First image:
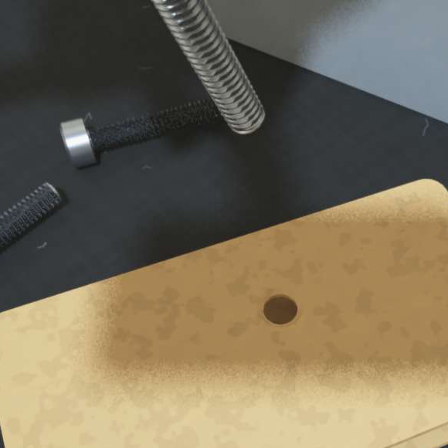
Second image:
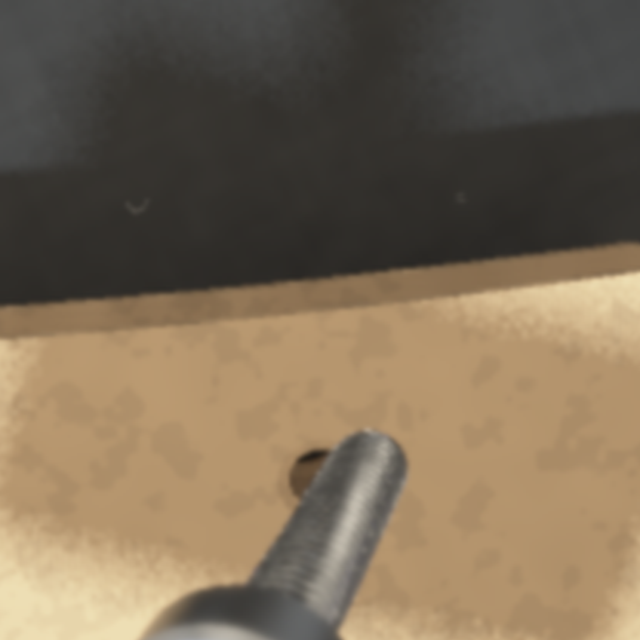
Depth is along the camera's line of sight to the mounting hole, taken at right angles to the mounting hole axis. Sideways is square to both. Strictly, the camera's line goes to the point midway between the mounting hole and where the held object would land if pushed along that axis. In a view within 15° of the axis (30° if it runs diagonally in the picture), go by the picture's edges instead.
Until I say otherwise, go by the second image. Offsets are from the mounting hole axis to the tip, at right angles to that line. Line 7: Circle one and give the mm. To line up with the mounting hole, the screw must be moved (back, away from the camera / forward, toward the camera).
Back, away from the camera, 13.1 mm
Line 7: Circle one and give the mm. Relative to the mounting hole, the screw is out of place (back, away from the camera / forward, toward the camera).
Forward, toward the camera, 13.1 mm
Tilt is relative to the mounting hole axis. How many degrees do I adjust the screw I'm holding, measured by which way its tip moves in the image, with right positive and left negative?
-16°
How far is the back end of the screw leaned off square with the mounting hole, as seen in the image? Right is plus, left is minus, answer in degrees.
-16°
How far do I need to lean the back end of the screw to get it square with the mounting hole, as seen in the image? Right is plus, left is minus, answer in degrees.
16°
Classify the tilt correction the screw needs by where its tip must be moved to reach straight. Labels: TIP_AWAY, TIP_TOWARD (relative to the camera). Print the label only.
TIP_TOWARD
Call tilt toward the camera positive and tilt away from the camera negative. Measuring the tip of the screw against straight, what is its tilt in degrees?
-7°
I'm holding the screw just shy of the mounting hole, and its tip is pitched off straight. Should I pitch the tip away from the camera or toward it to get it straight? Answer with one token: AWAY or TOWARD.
TOWARD
